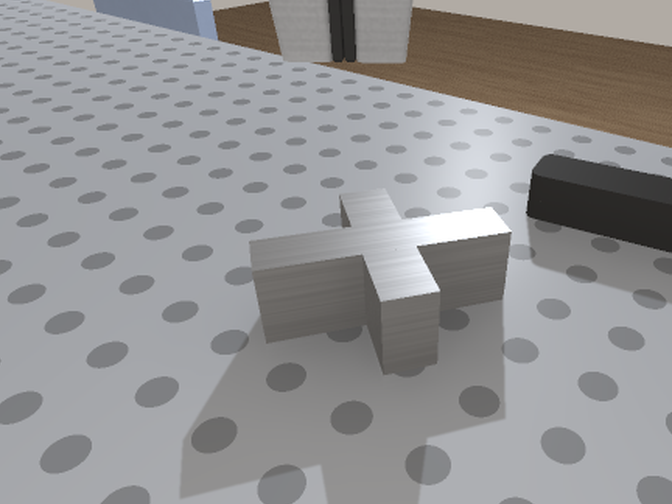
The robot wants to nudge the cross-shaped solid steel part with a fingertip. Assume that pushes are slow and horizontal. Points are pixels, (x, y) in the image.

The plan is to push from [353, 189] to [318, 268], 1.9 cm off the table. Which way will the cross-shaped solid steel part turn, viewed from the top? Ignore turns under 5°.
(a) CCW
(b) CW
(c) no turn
a

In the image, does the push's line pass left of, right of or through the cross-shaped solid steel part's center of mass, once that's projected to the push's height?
Left of it

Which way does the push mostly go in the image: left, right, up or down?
down
